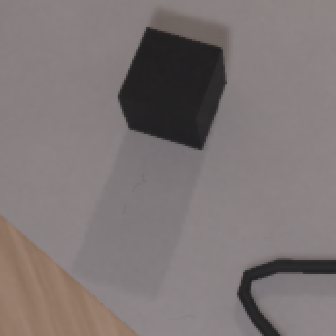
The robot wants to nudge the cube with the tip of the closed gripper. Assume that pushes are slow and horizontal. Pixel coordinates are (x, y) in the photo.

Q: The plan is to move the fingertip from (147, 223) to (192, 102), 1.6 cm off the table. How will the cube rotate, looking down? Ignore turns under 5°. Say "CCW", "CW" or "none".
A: CCW
